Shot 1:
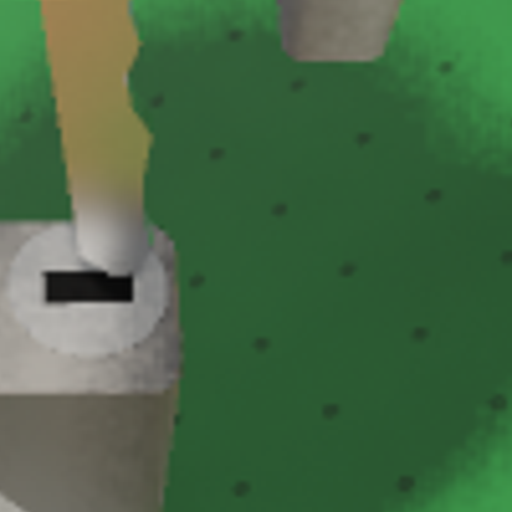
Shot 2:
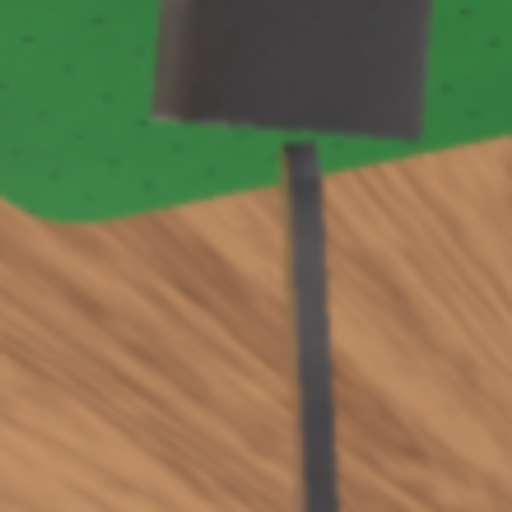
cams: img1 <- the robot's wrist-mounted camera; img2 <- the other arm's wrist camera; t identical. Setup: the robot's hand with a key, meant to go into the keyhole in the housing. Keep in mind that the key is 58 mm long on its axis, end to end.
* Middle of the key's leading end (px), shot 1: (124, 263)
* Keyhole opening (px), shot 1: (87, 287)
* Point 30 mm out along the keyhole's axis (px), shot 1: (104, 50)
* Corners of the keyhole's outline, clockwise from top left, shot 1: (42, 271), (131, 271), (133, 303), (42, 303)
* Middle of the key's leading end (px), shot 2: (298, 142)
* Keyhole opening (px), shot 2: (281, 130)
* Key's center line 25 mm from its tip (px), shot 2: (314, 477)
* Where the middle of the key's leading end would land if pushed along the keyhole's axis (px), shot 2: (298, 131)
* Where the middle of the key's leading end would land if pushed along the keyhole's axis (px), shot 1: (124, 268)
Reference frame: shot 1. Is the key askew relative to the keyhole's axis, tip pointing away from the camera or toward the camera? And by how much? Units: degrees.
Toward, 5°
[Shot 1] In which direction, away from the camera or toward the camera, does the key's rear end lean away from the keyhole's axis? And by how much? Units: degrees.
Away, 5°
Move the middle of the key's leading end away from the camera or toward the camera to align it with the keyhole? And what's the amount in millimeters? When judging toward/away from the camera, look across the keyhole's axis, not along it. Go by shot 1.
Toward, 2.0 mm
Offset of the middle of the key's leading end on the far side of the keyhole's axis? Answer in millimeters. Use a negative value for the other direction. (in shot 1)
2.0
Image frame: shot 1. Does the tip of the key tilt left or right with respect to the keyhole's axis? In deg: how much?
Right, 8°
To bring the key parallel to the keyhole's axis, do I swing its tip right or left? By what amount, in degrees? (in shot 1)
Left, 8°
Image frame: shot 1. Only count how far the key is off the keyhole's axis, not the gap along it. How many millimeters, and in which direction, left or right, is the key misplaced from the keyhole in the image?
2.8 mm, right
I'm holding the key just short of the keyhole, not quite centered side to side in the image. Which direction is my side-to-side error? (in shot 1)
Rightward.
